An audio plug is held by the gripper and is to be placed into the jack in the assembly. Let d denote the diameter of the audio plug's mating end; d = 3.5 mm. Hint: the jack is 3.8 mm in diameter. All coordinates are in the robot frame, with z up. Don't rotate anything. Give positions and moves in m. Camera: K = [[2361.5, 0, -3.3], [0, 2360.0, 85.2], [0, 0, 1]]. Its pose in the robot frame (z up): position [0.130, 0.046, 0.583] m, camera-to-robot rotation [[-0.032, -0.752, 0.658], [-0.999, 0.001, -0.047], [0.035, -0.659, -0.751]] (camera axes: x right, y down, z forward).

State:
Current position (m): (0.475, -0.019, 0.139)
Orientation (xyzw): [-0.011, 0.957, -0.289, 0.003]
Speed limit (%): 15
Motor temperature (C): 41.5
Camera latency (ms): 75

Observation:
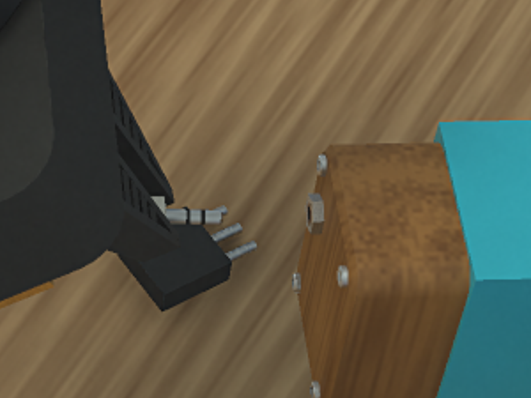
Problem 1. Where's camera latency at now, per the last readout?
75 ms
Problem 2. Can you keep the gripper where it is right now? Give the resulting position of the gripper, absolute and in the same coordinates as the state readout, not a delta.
(0.475, -0.019, 0.139)
